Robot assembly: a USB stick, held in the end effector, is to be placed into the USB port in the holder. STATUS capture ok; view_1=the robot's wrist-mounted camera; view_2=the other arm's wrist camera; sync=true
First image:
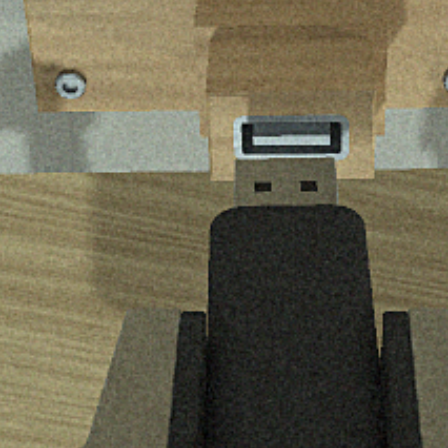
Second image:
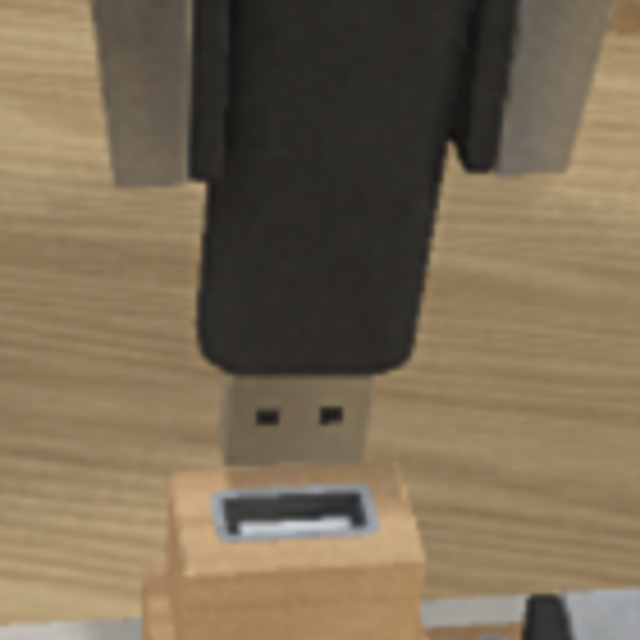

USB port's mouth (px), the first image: (291, 138)
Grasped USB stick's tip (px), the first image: (284, 171)
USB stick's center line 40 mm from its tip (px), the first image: (295, 423)
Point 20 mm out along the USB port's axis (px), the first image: (291, 237)
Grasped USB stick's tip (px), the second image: (289, 448)
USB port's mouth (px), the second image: (294, 512)
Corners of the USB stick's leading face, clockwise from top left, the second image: (216, 432), (355, 429), (363, 465), (222, 468)
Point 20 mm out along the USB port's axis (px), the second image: (308, 329)
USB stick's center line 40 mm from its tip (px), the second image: (340, 42)
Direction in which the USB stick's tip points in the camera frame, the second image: [-0.05, 0.76, 0.64]
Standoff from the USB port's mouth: 7.3 mm
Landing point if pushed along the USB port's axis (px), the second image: (285, 512)
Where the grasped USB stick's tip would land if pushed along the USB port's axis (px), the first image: (285, 137)
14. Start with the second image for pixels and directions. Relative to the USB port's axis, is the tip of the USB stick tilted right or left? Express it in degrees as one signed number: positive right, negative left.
-2.2
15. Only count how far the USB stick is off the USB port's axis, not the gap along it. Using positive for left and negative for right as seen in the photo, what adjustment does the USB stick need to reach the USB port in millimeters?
-0.8 mm
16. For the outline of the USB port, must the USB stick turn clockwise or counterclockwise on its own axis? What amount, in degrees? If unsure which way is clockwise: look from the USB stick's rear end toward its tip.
Counterclockwise, 0.8 degrees
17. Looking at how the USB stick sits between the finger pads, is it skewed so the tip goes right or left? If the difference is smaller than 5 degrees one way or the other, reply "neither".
neither
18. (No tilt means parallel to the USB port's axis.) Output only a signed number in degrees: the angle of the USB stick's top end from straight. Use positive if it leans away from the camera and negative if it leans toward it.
-2.2
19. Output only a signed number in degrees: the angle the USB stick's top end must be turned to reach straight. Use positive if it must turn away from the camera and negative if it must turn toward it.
2.2
